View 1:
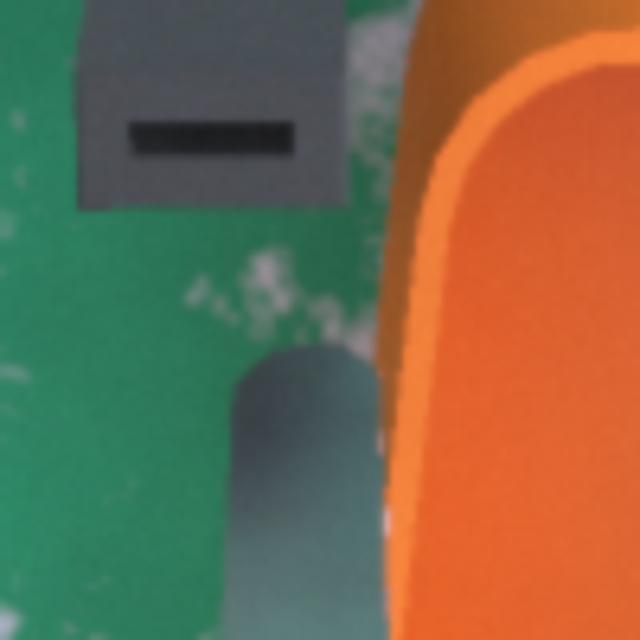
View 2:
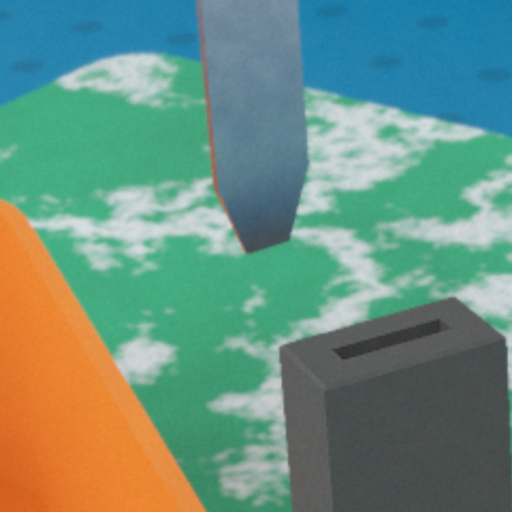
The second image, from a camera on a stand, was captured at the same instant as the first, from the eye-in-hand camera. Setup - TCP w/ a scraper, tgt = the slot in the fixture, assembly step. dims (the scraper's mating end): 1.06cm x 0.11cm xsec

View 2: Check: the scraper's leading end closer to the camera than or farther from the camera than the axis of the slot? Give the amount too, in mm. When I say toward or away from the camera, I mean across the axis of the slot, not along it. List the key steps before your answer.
View 2: tip at (267, 246), slot at (392, 339)
View 1: tip at (306, 348), slot at (211, 140)
Let g be the gap along the axis, d the offset away from view 2's camera, and s the offset to the right in view 2
s ≈ -11.8 mm
In view 2 it looks 10.1 mm out along the axis: 0.88 g + 0.47 d + 0.01 s = 10.1
In view 1 it looks 14.2 mm out along the axis: 0.28 g + 0.9 d - 0.32 s = 14.2
Solving: g = 6.5 mm, d = 9.6 mm
Final answer: farther, 9.6 mm

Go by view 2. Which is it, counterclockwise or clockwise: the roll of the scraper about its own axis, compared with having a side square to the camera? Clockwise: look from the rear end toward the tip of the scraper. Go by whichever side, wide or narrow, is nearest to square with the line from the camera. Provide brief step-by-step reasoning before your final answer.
Across its tip, its midline runs from (245, 253) to (288, 239)
Square to the camera, that would run from (242, 248) to (292, 244)
So it's rolled about 29° counterclockwise
Final answer: counterclockwise

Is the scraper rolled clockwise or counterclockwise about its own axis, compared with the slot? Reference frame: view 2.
counterclockwise
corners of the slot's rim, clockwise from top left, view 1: (129, 123), (294, 122), (294, 156), (130, 157)
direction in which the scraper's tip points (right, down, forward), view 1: [0.01, -0.54, 0.84]
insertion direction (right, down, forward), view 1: [0.01, -0.54, 0.84]
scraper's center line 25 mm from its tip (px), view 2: (248, 17)
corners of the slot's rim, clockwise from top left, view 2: (331, 349), (439, 318), (451, 328), (343, 360)
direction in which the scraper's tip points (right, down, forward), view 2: [0.07, 0.92, 0.39]
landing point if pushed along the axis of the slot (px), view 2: (272, 303)
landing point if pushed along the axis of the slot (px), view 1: (306, 319)

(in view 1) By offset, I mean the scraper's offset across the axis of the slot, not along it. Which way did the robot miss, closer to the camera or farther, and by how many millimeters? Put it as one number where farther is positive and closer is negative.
+13.2 mm

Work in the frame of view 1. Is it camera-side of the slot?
No.
